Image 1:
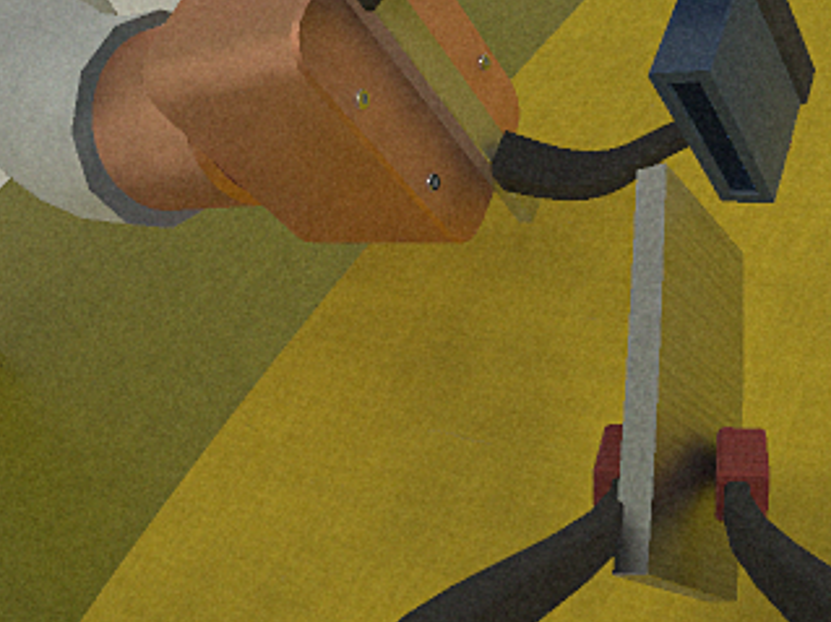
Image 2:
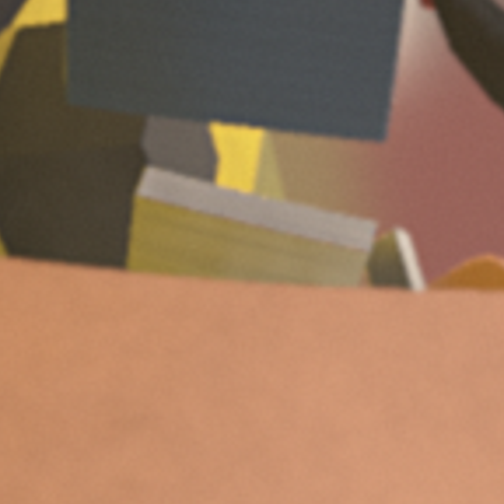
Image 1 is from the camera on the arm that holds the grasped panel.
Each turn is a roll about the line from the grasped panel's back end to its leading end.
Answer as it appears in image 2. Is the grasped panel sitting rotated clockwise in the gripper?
yes
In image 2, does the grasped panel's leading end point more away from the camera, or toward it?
toward
